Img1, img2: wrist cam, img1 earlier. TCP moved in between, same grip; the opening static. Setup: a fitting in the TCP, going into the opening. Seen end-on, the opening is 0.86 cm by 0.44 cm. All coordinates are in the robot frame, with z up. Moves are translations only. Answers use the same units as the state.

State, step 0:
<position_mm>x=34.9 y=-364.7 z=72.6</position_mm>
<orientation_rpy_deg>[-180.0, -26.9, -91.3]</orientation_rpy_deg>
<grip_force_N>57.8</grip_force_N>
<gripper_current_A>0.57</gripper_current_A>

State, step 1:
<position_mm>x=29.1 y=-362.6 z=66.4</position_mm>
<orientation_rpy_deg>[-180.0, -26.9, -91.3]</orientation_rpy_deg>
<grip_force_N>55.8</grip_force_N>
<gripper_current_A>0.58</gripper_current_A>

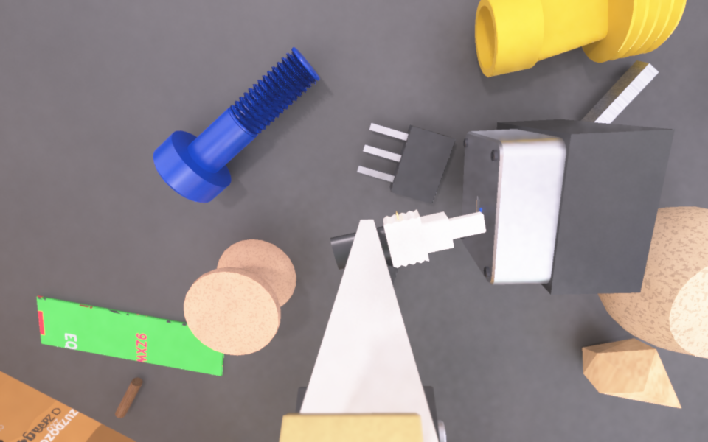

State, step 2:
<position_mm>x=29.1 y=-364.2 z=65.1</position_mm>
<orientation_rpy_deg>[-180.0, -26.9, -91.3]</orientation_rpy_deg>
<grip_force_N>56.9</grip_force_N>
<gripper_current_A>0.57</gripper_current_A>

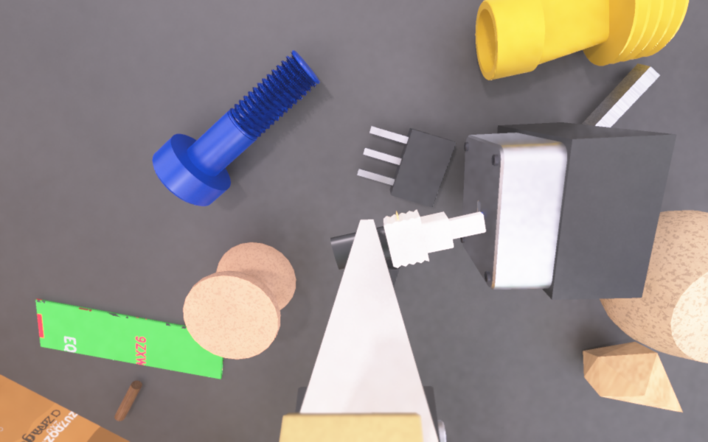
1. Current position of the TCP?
x=29.1 y=-364.2 z=65.1

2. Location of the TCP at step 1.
x=29.1 y=-362.6 z=66.4
